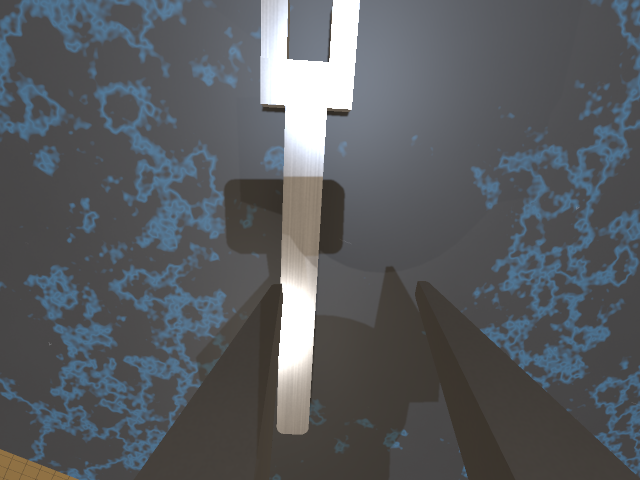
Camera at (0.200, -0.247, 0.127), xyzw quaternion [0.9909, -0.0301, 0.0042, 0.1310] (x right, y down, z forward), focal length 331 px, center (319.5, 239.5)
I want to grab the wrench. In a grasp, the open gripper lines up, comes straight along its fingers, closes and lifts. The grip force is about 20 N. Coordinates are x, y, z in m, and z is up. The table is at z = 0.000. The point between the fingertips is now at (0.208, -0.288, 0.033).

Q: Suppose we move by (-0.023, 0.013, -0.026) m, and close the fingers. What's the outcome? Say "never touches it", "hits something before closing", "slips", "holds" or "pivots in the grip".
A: holds

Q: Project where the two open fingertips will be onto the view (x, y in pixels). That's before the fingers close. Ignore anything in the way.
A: (223, 232) and (333, 230)

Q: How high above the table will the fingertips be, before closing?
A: 0.007 m
